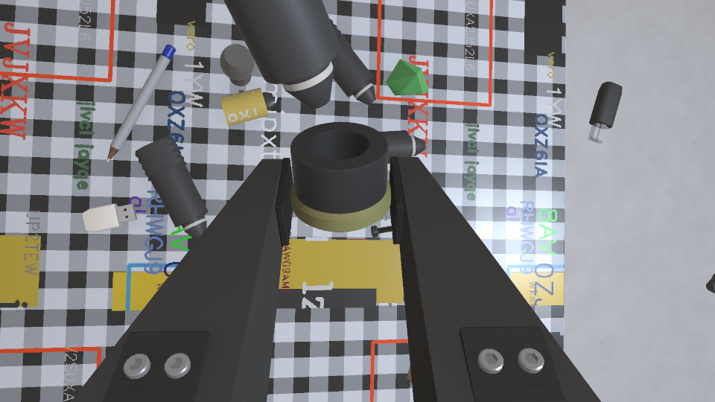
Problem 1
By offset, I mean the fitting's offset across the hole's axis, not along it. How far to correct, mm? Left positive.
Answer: -5.9 mm
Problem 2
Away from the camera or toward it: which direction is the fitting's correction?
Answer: Toward the camera.
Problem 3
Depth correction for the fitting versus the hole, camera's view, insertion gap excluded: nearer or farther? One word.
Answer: nearer
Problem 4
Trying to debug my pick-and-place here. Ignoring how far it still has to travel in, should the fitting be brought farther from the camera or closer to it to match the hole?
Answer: Closer
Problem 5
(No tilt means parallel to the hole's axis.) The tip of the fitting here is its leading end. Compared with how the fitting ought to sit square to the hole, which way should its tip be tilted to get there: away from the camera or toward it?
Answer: Toward it
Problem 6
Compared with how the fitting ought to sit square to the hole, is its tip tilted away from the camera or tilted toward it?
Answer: Away from the camera
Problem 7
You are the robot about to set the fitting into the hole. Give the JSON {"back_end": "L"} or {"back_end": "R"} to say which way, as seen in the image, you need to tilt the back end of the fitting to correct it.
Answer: {"back_end": "R"}
